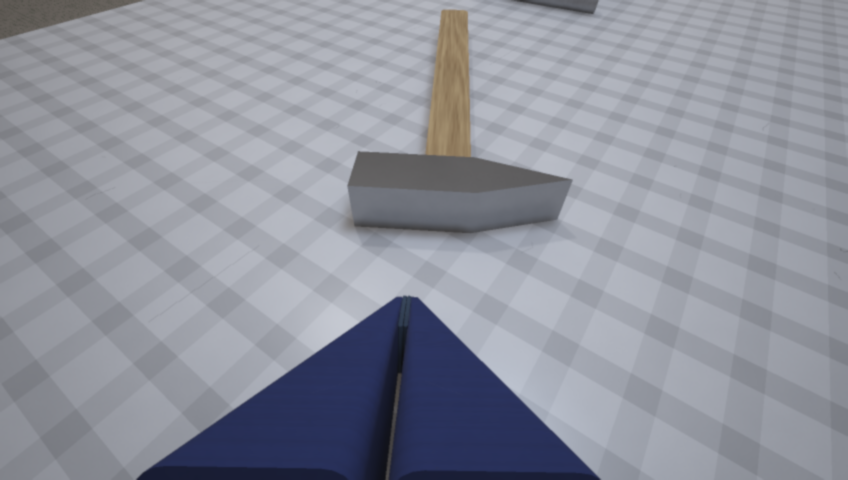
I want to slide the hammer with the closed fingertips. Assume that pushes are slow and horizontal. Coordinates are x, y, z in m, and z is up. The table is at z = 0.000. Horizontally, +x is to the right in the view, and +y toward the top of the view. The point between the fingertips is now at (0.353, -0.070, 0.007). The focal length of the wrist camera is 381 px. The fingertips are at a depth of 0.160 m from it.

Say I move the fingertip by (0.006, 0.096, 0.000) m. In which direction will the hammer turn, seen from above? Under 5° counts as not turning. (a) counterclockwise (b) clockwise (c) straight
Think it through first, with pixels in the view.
The push goes from (406, 315) to (421, 172).
In the view, it goes mostly up.
The center of mass is at (441, 173). Projected to the push's height, it's at (440, 182).
The push's line passes left of the center of mass.
Pushing up, left of the center of mass, turns it clockwise.
Answer: b
